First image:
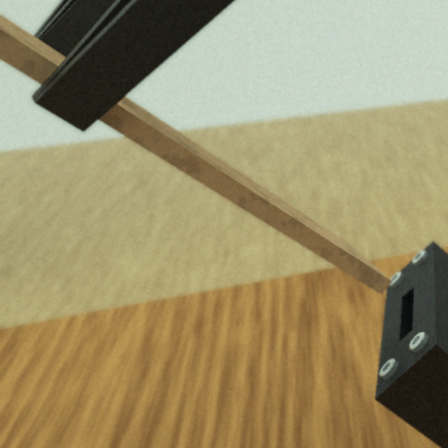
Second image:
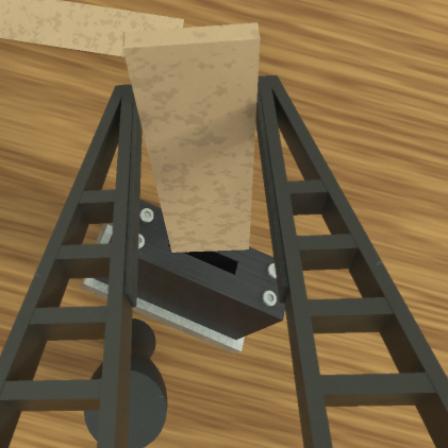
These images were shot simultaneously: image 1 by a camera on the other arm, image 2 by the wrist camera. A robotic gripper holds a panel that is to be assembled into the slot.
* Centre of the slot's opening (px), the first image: x=406, y=312
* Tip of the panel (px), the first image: x=365, y=268
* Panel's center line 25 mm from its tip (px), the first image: x=271, y=208
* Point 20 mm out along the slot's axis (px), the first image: x=337, y=256
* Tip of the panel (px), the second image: x=209, y=245
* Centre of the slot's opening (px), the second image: x=203, y=253
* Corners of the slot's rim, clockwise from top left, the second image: x=172, y=233, x=238, y=261, x=235, y=274, x=168, y=245
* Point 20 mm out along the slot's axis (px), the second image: x=227, y=232
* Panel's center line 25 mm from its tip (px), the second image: x=206, y=204
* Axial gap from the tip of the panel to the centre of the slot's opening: 1.44 cm
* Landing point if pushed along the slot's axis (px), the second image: x=193, y=259
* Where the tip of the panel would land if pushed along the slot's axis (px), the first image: x=415, y=309

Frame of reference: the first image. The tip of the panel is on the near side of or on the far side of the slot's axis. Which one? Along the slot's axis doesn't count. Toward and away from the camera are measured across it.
Near side

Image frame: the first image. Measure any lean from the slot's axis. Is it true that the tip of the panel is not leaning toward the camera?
Yes

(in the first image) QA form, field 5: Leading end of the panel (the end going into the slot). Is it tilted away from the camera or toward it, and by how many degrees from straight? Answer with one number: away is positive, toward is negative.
21°

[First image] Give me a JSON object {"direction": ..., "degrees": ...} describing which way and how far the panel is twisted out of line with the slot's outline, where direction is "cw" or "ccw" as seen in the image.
{"direction": "ccw", "degrees": 18}

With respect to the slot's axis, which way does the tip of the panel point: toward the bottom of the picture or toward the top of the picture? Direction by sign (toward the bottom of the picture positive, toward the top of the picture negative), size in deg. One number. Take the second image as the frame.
+5
